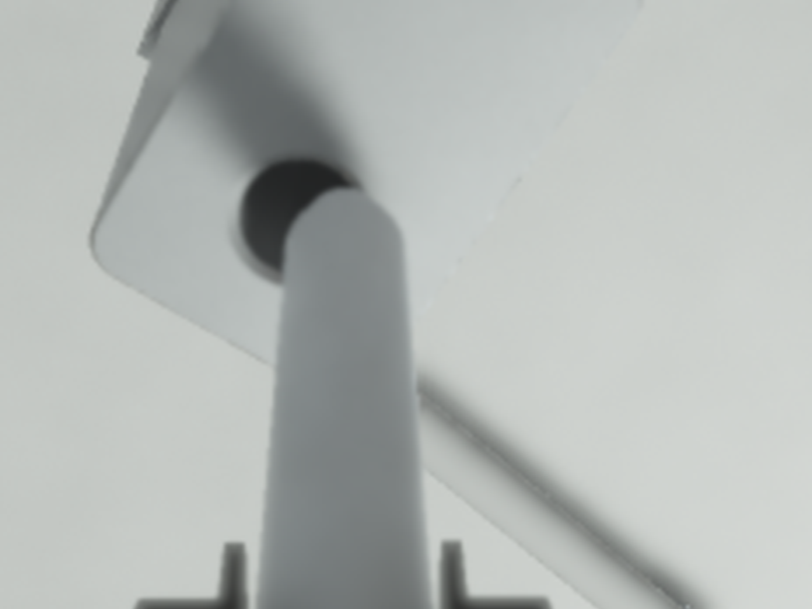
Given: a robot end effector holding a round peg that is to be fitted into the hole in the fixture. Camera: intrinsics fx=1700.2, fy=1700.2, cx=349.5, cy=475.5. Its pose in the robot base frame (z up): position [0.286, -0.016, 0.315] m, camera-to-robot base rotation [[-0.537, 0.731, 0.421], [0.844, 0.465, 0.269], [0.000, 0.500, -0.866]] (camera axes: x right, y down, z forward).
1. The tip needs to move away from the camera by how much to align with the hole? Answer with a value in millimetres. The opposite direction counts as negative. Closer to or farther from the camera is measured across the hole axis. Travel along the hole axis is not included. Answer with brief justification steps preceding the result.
Tip at (345, 226), hole at (299, 222)
Gap along the axis ≈ 1.4 mm
Pushed straight in, it lands at (346, 221)
Its miss has a component of 2.5 px toward the camera
Scale that way ≈ 9.73 px/mm
Offset = 2.5 / 9.73 = 0.3 mm
=> 0.3

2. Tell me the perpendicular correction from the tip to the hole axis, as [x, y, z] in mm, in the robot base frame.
[2.5, -3.7, 0.0]

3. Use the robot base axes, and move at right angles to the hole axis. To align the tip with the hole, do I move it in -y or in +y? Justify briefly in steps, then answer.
Move right ≈ -4.5 mm, along [-0.50, 0.87, 0.00]
Move away from the camera ≈ 0.3 mm, along [0.87, 0.50, 0.00]
y: -4.5 × 0.87 + 0.3 × 0.5 = -3.8 mm
=> -y

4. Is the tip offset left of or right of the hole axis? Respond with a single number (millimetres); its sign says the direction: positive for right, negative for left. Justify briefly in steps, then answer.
Tip at (345, 226), hole at (299, 222)
Gap along the axis ≈ 1.4 mm
Pushed straight in, it lands at (346, 221)
Its miss has a component of 46.1 px right
Scale that way ≈ 10.34 px/mm
Offset = 46.1 / 10.34 = 4.5 mm
=> 4.5

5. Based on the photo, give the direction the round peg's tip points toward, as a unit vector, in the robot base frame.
[0.00, 0.00, -1.00]

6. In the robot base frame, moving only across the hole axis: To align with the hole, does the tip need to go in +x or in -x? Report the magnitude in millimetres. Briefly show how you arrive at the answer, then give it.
Move right ≈ -4.5 mm, along [-0.50, 0.87, 0.00]
Move away from the camera ≈ 0.3 mm, along [0.87, 0.50, 0.00]
x: -4.5 × -0.5 + 0.3 × 0.87 = 2.5 mm
=> +x, 2.5 mm

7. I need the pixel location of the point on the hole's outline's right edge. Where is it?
(362, 224)

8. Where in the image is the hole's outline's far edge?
(298, 280)

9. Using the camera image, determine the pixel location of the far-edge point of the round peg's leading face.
(344, 264)

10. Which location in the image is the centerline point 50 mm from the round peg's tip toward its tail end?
(344, 491)

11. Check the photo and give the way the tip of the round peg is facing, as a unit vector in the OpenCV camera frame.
[0.00, -0.50, 0.87]

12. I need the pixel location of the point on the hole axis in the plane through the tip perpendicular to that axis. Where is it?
(299, 227)

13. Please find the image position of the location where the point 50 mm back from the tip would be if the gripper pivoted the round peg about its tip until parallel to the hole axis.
(344, 491)
